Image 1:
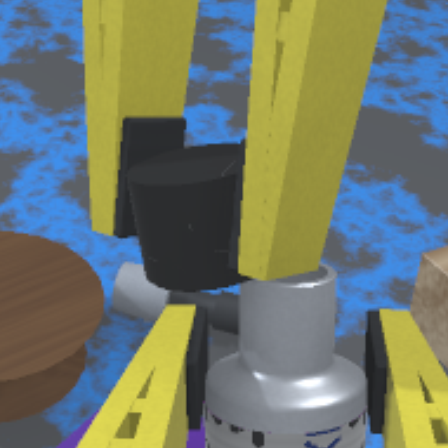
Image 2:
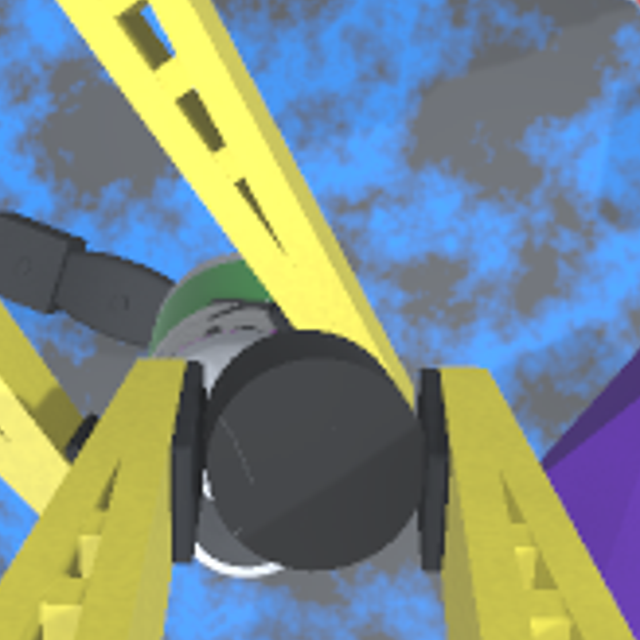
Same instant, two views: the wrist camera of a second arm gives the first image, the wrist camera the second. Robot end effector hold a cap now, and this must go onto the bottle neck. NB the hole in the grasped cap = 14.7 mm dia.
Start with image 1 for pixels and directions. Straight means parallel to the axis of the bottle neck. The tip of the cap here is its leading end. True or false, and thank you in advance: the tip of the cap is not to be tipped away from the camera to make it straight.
True

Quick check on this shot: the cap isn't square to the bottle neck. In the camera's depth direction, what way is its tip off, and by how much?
Away from the camera, 5°

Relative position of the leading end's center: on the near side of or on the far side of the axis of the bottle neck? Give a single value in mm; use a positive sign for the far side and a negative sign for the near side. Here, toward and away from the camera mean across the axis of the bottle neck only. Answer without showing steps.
-4.6

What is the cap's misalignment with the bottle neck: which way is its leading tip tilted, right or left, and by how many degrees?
Right, 9 degrees

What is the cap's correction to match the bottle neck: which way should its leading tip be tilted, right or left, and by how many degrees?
Left, 9 degrees
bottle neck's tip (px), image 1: (288, 270)
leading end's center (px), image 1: (212, 264)
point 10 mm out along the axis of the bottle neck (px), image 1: (289, 199)
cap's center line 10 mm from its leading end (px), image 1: (200, 193)
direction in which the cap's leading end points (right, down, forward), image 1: [0.12, 0.94, 0.32]
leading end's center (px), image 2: (303, 426)
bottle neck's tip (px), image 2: (245, 515)
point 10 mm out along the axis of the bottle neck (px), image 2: (244, 565)
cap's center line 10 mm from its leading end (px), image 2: (313, 454)
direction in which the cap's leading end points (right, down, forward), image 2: [-0.11, -0.10, 0.99]
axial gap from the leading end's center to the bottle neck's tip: 2.1 mm
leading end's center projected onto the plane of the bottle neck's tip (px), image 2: (302, 418)
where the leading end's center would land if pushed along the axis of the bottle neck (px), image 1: (212, 280)

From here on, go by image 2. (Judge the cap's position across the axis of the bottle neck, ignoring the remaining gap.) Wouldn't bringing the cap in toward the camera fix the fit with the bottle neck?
No

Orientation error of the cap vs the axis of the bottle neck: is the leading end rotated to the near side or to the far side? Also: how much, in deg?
9° to the far side

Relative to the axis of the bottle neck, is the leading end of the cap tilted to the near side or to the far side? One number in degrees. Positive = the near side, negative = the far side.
-9
